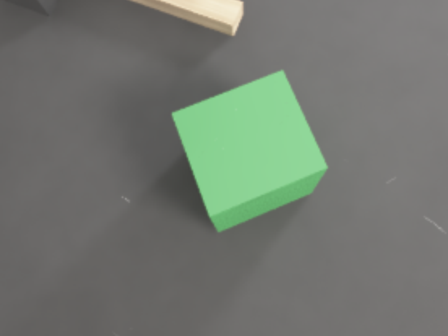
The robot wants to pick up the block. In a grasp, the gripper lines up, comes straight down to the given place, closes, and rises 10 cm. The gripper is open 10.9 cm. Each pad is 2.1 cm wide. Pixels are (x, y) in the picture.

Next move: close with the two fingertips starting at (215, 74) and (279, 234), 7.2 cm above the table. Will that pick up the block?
Yes
